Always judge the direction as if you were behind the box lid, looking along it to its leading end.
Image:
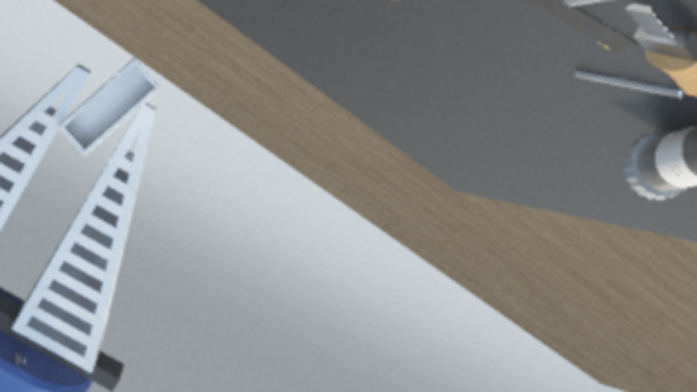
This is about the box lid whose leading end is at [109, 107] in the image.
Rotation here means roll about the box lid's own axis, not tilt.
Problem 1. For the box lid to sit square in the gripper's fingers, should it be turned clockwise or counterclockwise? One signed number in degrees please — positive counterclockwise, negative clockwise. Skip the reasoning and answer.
-18.7
